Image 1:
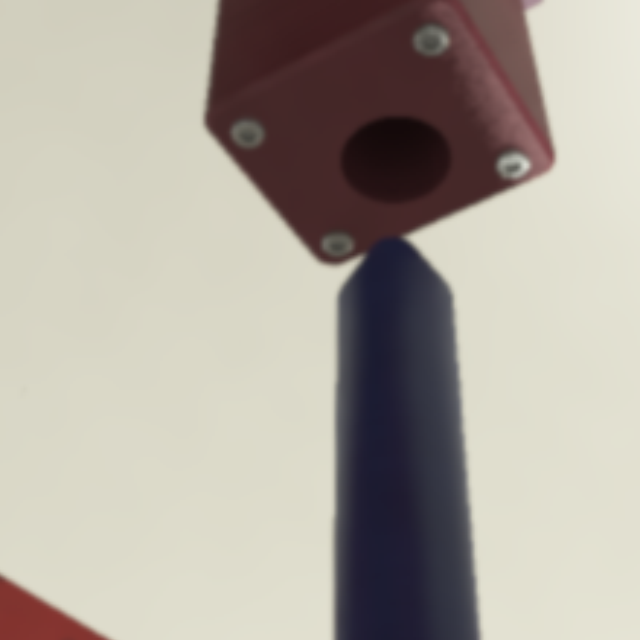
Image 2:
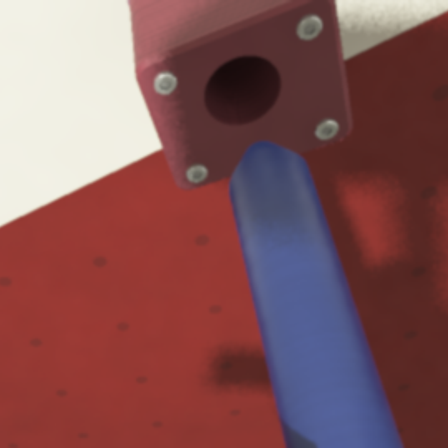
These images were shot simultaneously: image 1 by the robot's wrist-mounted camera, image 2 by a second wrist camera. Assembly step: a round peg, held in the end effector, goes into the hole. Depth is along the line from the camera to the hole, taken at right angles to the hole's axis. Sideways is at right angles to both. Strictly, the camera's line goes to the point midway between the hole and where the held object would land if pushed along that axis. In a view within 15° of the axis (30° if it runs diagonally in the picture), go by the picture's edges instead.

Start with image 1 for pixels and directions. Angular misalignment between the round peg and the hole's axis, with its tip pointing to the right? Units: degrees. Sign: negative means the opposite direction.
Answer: +0.9
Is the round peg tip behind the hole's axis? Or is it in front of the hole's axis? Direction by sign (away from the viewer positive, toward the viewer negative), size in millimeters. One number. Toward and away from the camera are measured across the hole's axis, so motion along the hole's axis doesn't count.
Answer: -1
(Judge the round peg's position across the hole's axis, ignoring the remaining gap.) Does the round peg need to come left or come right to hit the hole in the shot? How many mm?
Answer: Right, 1 mm
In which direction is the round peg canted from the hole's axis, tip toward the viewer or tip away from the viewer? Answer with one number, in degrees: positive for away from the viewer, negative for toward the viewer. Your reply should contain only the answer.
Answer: -1.4
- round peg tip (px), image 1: [393, 254]
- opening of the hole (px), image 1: [395, 160]
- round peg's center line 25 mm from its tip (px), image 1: [398, 404]
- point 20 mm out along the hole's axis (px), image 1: [401, 256]
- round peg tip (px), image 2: [260, 155]
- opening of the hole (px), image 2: [242, 91]
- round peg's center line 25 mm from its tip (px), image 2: [285, 242]
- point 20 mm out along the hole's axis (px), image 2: [255, 151]
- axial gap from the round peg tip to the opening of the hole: 20 mm
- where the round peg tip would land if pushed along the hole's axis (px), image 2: [246, 95]
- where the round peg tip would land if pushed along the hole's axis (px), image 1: [387, 157]
